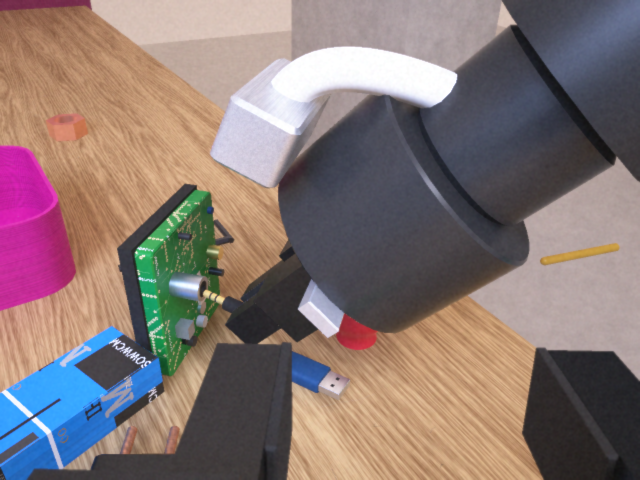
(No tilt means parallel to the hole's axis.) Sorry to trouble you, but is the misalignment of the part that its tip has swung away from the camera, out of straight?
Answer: Yes

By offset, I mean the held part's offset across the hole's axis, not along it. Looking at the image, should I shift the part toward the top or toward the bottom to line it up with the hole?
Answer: Shift it toward the top of the image.

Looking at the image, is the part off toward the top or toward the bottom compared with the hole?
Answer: It's off toward the bottom of the image.

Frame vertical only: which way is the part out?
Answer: Toward the bottom

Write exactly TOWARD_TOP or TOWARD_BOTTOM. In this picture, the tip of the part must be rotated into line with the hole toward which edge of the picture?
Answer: TOWARD_BOTTOM

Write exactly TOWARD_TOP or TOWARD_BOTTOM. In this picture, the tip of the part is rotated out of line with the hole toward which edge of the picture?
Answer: TOWARD_TOP
